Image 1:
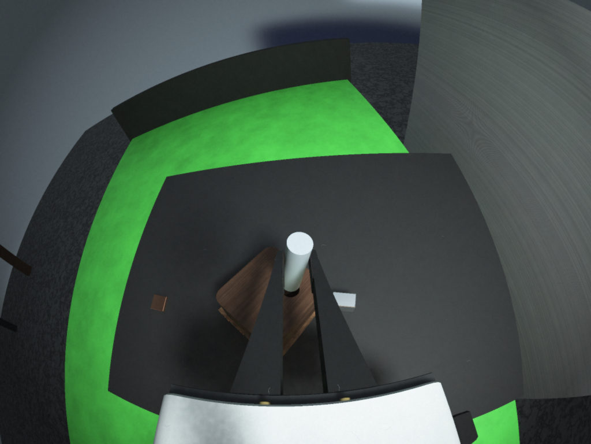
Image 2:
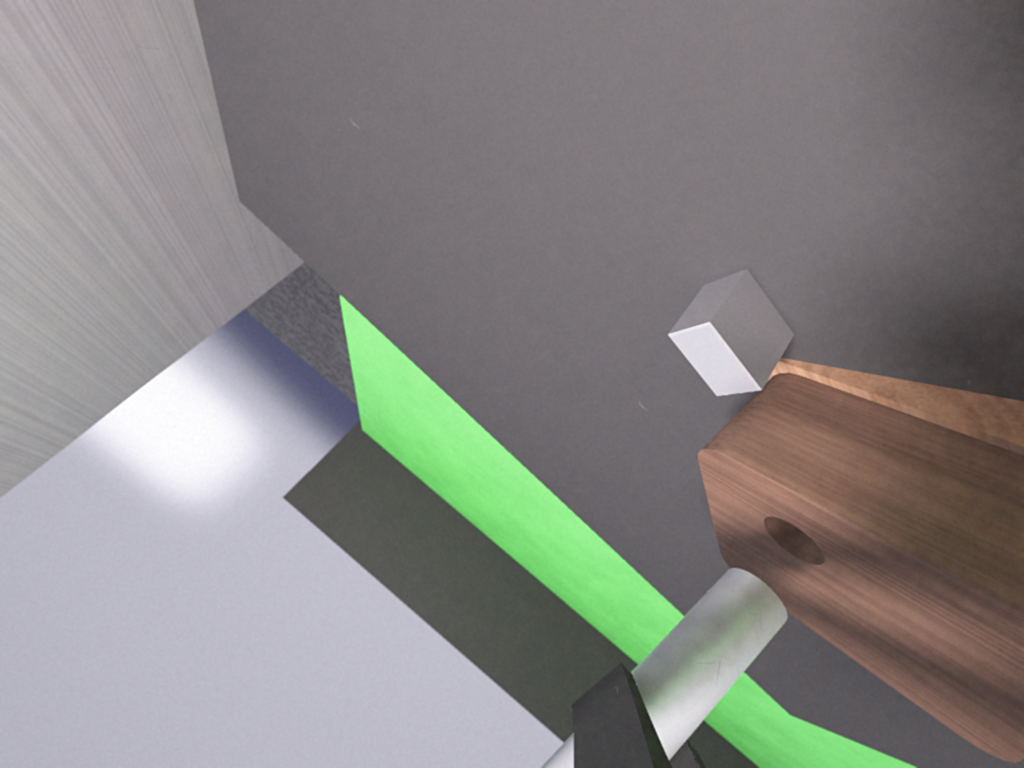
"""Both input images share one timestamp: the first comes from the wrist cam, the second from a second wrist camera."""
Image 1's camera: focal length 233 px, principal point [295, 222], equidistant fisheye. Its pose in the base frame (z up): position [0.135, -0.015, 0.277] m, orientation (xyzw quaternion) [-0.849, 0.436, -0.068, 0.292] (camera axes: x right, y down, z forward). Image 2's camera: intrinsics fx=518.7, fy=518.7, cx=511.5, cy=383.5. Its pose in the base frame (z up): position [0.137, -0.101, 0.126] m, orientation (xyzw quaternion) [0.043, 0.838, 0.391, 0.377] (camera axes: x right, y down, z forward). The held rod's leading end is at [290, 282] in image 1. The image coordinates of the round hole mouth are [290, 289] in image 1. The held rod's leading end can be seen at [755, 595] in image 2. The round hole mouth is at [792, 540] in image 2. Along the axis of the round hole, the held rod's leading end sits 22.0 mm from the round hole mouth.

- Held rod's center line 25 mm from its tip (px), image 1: [293, 271]
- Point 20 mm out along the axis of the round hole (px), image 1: [290, 280]
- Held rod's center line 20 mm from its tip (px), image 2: [711, 645]
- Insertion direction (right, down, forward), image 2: [0.74, -0.63, 0.26]
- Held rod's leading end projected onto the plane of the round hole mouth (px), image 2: [801, 540]
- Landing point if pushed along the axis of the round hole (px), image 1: [291, 292]
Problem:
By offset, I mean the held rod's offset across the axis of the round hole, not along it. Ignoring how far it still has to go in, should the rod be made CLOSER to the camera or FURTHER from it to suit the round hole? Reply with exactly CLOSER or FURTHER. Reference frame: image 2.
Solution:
FURTHER
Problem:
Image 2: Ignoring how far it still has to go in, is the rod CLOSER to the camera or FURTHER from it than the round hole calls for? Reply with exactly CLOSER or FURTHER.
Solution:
CLOSER
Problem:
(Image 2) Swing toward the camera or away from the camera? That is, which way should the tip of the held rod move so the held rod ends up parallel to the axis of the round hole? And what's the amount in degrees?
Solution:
9 degrees toward
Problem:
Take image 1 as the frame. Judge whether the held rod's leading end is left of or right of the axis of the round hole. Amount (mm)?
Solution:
0.5 mm right
